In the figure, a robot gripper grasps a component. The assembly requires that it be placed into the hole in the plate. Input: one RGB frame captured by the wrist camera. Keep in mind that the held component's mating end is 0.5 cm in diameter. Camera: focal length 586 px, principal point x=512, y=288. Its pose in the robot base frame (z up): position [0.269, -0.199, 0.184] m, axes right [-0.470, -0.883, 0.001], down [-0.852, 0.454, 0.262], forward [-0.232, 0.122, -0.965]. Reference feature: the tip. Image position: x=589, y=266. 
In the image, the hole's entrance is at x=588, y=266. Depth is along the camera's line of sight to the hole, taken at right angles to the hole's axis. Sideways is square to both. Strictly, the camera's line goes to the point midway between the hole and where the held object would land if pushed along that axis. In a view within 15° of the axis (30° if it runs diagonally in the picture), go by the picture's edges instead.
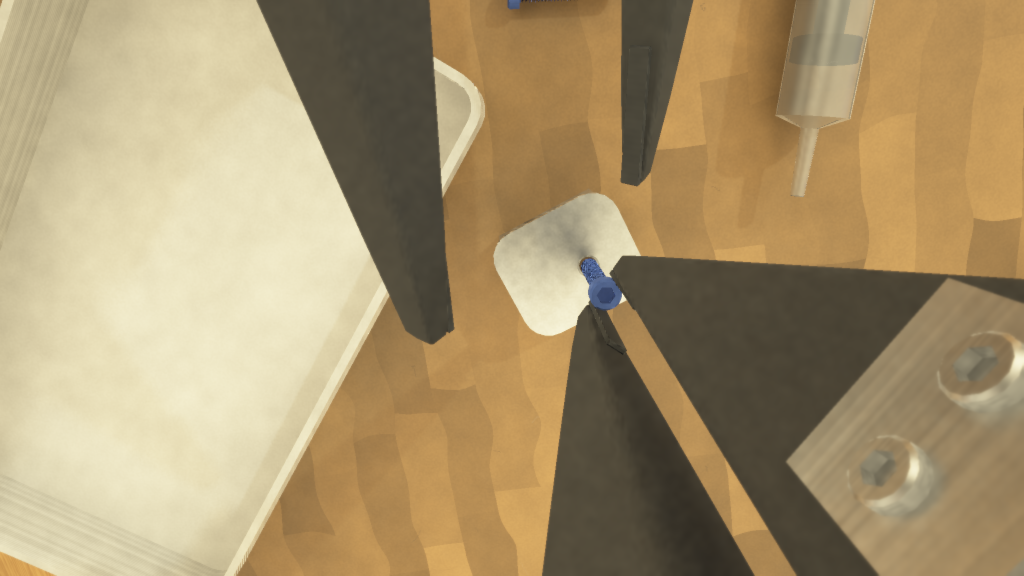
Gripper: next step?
It's lined up and straight, so guide it straight in.
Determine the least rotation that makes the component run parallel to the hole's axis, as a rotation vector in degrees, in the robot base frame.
[0, 0, 0]
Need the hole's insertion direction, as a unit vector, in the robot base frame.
[0.00, 0.00, -1.00]
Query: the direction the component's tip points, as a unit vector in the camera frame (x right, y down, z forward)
[0.00, -0.26, 0.97]
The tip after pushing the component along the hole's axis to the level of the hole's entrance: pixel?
x=588, y=265
